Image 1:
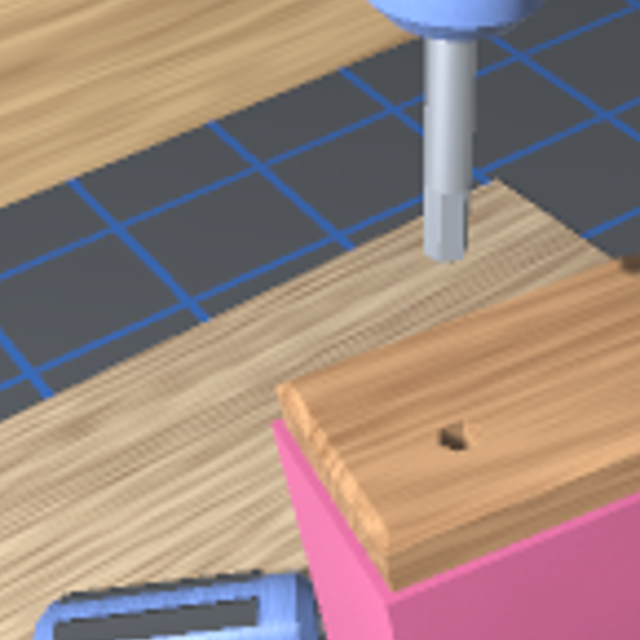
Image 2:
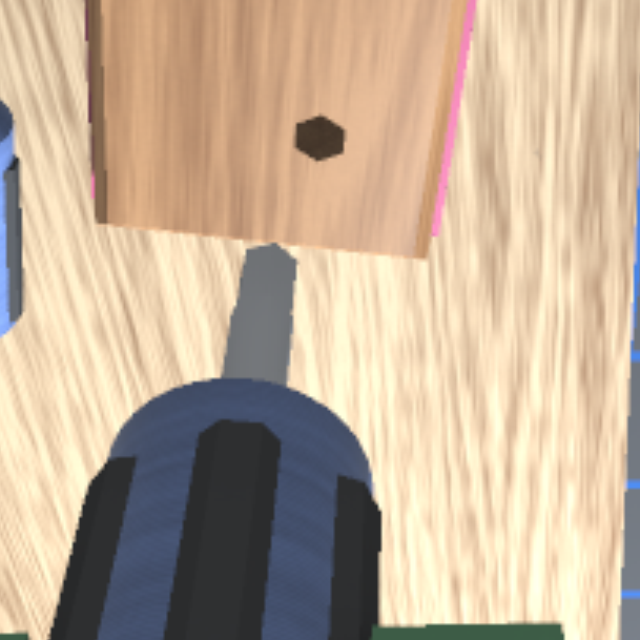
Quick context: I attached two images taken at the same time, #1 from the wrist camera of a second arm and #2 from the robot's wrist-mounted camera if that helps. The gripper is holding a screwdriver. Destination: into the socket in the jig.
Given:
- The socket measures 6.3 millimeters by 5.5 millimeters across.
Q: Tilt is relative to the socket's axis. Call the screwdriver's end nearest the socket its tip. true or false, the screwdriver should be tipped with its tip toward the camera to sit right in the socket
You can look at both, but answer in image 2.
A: true
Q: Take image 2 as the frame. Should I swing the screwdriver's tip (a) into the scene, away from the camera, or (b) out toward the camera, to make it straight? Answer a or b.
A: b
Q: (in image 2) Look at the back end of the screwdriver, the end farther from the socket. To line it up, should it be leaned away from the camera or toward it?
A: Away
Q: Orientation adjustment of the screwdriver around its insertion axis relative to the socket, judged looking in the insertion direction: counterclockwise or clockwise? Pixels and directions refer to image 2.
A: counterclockwise
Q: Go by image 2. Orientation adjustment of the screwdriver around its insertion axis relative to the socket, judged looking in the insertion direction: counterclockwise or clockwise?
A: counterclockwise
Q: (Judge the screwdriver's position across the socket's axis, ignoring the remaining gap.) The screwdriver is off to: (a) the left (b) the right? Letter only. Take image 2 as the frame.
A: a
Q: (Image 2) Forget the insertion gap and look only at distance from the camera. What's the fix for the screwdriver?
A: Move it away from the camera.
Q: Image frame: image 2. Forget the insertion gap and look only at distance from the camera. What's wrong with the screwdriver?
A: Too close to the camera.
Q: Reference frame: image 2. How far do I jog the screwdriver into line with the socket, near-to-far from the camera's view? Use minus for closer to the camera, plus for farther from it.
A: +3.1 mm
